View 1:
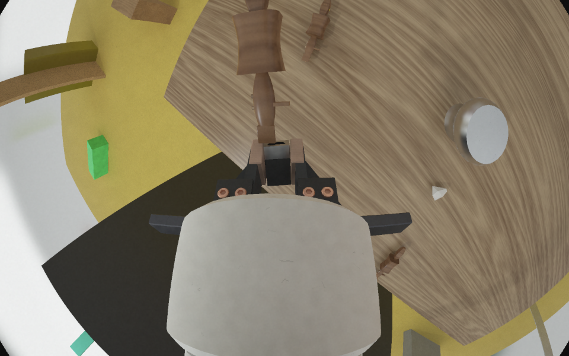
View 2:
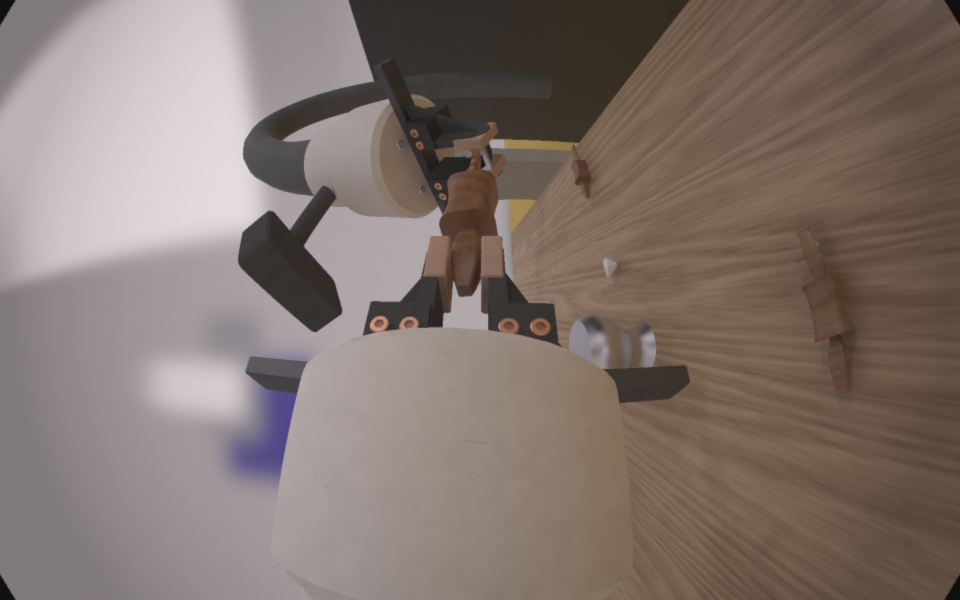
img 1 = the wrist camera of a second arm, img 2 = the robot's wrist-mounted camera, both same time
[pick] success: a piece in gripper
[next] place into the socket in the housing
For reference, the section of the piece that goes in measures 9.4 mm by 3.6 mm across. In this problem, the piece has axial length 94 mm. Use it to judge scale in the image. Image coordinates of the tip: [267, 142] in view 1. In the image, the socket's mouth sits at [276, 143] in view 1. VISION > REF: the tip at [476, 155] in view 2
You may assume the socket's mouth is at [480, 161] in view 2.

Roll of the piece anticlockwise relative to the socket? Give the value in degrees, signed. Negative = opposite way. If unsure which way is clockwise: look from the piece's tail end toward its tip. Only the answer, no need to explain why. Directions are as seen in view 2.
-10

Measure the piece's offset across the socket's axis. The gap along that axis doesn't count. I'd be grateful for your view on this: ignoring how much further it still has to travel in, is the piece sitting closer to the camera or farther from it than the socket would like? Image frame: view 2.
closer

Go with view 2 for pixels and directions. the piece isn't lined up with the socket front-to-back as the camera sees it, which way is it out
forward, toward the camera
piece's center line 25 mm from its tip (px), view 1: [263, 95]
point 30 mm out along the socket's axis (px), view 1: [272, 86]
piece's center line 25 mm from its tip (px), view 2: [474, 179]
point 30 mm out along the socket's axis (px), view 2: [478, 190]
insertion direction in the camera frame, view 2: [0.04, -0.77, 0.63]
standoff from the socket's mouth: 1.2 mm
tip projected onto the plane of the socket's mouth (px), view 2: [476, 154]
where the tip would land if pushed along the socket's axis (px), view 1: [267, 144]

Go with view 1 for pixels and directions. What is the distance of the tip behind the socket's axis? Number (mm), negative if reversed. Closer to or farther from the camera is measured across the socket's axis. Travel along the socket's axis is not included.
-0.3
